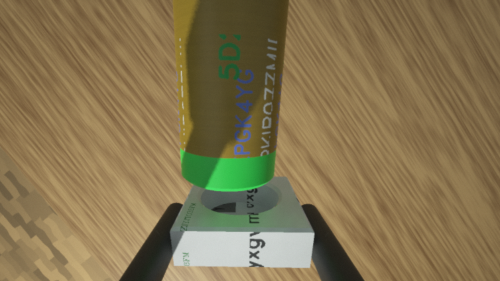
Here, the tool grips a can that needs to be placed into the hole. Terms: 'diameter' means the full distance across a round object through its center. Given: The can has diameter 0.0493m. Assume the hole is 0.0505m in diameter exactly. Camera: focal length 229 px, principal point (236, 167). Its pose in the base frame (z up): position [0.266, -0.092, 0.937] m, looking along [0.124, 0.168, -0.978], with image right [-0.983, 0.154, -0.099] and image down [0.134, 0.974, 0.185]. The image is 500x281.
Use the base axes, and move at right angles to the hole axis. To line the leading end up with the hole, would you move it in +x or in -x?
-x

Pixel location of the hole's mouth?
(239, 192)

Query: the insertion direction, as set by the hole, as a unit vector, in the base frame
[0.16, 0.97, -0.15]

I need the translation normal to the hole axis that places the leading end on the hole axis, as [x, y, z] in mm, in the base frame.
[-5.1, -2.1, -19.3]

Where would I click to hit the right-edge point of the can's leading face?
(269, 175)

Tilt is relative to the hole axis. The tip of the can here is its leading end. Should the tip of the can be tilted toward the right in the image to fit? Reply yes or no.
yes

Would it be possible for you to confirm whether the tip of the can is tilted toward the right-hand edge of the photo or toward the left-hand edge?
It is tilted toward the left-hand edge.

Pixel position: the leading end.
(228, 174)

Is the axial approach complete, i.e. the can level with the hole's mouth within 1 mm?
No

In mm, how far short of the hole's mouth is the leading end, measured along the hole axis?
21 mm

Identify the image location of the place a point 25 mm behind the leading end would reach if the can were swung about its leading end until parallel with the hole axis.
(227, 128)

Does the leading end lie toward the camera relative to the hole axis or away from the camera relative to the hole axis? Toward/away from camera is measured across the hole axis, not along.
Toward

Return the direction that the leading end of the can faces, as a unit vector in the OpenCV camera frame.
[-0.03, 0.95, 0.31]

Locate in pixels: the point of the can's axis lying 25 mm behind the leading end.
(228, 127)

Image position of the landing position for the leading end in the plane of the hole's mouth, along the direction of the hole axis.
(228, 207)

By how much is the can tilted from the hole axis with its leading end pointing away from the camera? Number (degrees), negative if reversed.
-1
